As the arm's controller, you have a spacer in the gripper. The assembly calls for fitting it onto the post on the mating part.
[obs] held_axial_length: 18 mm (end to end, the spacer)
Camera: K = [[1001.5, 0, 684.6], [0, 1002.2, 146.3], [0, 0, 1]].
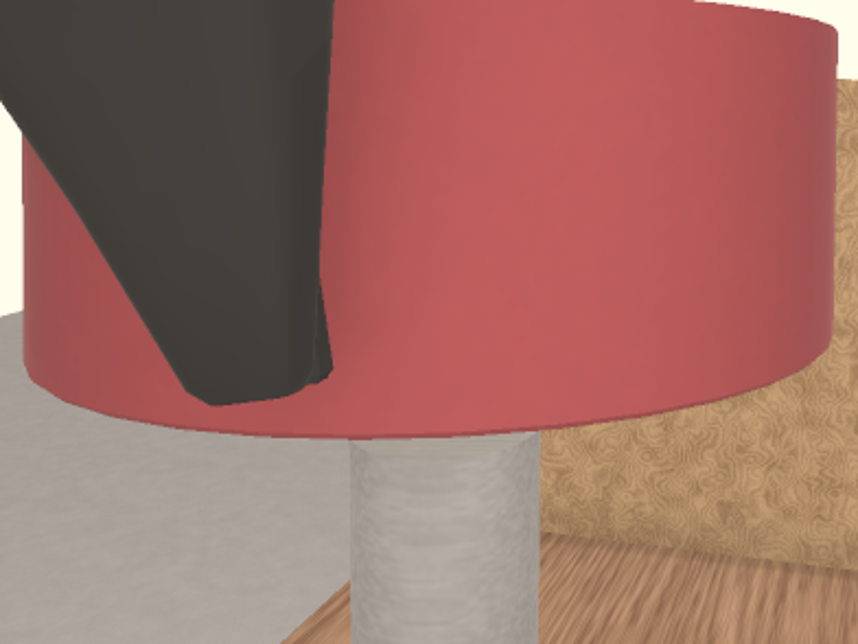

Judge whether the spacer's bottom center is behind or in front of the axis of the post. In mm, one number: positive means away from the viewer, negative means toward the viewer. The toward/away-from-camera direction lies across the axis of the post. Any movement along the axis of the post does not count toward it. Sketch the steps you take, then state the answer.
Bottom at (462, 323), post at (447, 424)
Gap along the axis ≈ 9.6 mm
Pushed straight on, it lands at (462, 473)
Its miss has a component of 49.8 px toward the viewer
Scale that way ≈ 5.56 px/mm
Offset = 49.8 / 5.56 = 9.0 mm
Answer: -9.0
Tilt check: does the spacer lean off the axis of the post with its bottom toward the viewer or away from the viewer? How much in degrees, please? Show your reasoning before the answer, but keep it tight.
If it were straight, the spacer would be seen about 76° from end-on
It's seen about 78° from end-on
Its back end leans 78 - 76 = 2° away from the viewer, so its bottom points toward the viewer
Answer: toward, 2°
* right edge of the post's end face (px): (540, 419)
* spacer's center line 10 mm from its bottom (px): (463, 162)
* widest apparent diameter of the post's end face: 191 px
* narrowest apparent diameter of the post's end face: 65 px
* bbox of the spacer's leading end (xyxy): [28, 268, 831, 440]
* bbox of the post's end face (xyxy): [350, 394, 540, 460]
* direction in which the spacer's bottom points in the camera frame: [-0.01, 1.00, 0.03]
